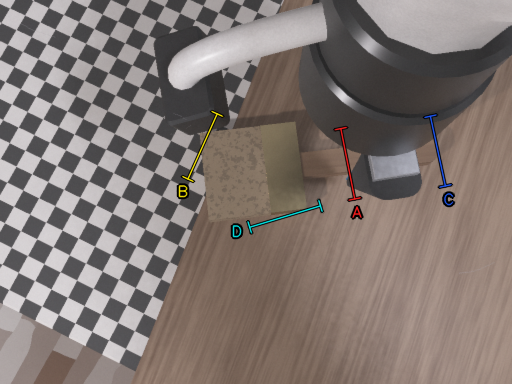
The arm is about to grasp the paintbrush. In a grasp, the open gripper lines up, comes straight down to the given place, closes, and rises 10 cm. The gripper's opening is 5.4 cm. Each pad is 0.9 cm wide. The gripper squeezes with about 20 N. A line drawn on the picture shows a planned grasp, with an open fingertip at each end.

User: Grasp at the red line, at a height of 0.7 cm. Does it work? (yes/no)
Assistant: yes
